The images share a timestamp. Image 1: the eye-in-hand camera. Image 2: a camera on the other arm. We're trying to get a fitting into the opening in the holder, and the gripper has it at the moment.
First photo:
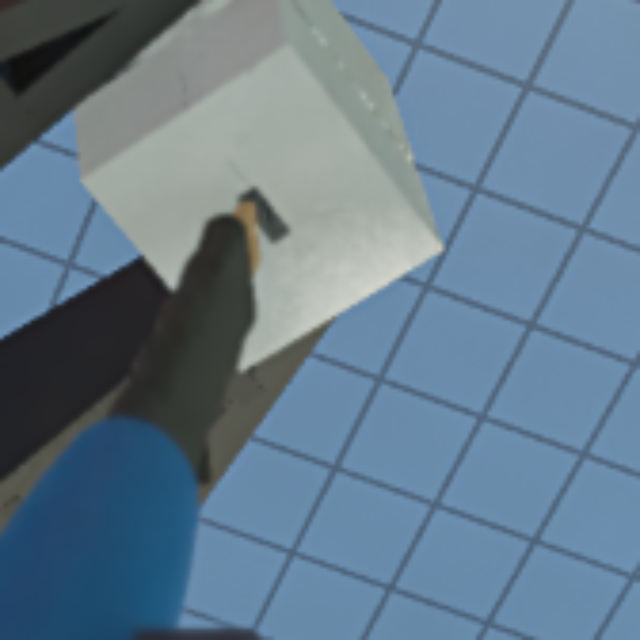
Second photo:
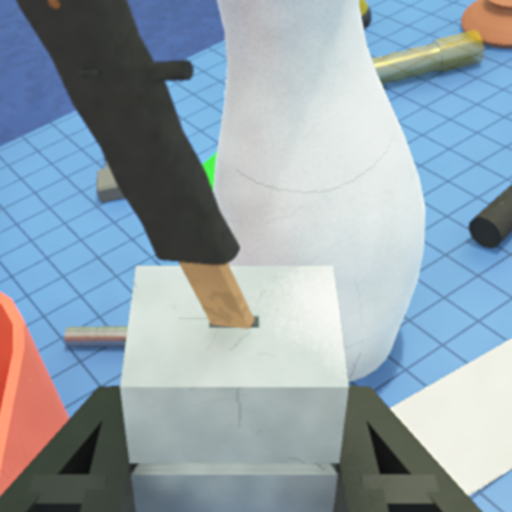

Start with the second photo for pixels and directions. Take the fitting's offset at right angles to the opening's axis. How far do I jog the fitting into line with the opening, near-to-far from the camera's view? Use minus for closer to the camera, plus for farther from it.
+1.1 mm
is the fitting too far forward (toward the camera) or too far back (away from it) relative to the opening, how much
too far forward, 1.1 mm
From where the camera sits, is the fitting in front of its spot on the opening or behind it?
in front
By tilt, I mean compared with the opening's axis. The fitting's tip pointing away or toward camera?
away
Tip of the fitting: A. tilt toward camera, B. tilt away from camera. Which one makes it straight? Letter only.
A
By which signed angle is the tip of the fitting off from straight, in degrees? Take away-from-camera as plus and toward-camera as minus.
+4°
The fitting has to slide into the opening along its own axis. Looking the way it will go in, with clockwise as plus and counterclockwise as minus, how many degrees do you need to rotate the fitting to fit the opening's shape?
-26°
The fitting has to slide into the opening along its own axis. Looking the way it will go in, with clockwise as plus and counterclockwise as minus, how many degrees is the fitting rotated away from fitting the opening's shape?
+26°
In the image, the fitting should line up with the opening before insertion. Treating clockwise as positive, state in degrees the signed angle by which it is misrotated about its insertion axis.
+26°
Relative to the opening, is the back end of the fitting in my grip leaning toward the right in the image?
No
